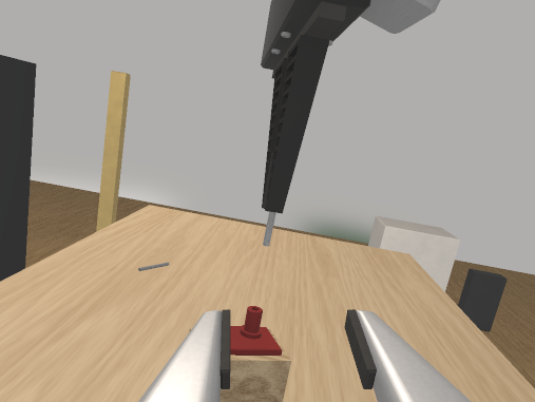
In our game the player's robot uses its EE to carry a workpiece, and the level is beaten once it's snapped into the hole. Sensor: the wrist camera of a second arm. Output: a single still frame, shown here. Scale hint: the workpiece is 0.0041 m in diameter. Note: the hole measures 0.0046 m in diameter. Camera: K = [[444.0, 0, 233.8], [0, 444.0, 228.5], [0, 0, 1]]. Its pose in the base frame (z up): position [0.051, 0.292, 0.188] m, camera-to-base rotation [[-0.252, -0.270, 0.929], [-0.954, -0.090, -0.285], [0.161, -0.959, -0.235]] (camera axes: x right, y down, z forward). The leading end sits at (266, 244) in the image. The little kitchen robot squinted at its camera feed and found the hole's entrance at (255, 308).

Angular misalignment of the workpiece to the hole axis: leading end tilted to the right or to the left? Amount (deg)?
0.9° left
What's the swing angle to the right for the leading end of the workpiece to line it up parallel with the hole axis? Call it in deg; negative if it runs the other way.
0.9
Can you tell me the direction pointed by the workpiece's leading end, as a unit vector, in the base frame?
[0.13, -0.04, -0.99]
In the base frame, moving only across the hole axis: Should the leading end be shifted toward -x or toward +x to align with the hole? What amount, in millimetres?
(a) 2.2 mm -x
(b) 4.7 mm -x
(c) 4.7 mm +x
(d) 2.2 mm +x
a
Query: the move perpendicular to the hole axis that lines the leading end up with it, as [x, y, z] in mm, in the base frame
[-2.2, 0.1, 0.0]
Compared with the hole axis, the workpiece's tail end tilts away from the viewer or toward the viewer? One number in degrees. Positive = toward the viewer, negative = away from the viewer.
8.0
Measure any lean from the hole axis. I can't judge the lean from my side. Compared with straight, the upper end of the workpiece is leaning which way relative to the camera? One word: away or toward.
toward
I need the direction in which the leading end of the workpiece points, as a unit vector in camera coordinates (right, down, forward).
[-0.16, 0.92, 0.37]
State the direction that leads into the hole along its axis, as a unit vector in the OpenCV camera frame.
[-0.16, 0.96, 0.24]
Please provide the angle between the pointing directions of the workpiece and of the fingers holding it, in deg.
13.8
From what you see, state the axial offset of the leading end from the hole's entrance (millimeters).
40.9
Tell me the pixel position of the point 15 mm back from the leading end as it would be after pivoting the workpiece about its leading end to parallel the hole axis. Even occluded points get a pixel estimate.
(270, 220)
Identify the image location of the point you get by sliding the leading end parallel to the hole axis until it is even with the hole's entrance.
(254, 307)
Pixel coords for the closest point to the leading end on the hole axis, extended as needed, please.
(267, 245)
